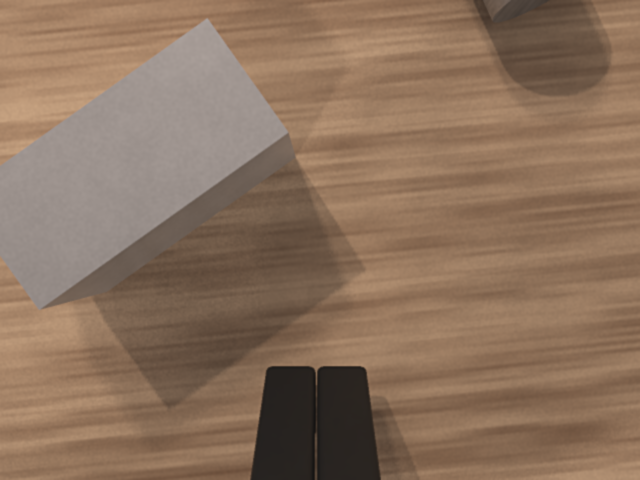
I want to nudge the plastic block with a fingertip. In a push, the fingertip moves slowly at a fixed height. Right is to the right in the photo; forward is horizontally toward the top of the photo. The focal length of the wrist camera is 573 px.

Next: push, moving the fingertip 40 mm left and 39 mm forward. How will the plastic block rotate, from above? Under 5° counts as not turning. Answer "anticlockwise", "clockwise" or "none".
clockwise

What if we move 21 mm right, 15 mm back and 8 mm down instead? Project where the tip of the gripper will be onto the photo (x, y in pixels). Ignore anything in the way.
[414, 451]

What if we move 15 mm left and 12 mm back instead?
[242, 454]
